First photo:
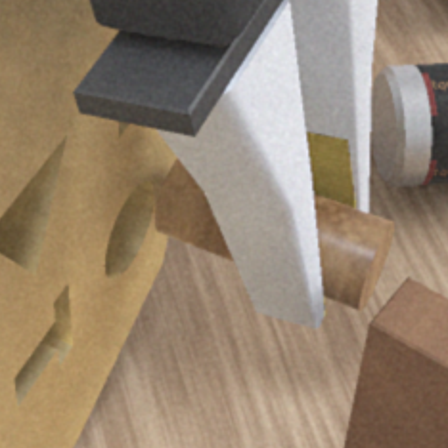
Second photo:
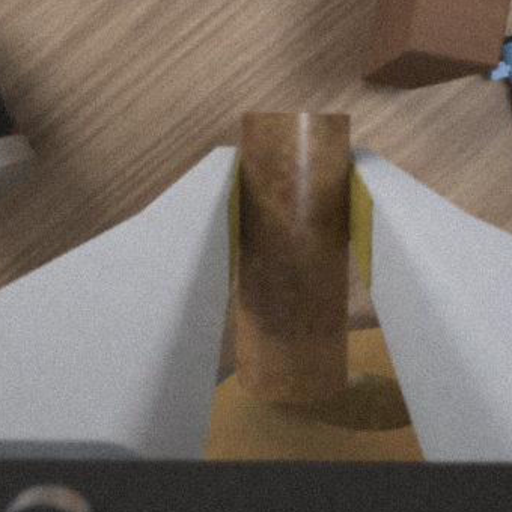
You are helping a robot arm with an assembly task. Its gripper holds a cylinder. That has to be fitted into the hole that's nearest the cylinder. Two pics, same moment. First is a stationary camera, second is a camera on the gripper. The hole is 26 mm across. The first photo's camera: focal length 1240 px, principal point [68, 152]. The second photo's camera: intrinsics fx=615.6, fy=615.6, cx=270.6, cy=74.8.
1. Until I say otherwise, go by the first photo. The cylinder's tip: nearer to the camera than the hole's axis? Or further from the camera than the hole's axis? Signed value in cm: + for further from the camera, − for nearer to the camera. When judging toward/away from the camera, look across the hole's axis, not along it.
0.60
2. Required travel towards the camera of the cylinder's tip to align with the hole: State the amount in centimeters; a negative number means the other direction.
0.60
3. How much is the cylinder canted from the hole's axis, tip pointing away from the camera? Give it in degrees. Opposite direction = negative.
0
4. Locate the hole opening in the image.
[130, 230]
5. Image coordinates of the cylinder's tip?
[175, 191]
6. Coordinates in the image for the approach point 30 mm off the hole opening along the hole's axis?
[242, 274]
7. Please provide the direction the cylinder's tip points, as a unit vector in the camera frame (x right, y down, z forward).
[-0.87, -0.33, 0.38]
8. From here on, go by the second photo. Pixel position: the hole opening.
[360, 398]
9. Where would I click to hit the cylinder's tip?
[291, 376]
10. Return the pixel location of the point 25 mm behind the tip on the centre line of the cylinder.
[293, 248]
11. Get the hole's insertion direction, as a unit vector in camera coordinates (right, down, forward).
[-0.02, 1.00, -0.07]
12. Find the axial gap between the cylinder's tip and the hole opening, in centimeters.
0.52
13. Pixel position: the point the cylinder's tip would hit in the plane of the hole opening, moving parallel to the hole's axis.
[291, 403]
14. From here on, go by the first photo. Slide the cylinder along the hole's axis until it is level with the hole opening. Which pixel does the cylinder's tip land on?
[156, 184]
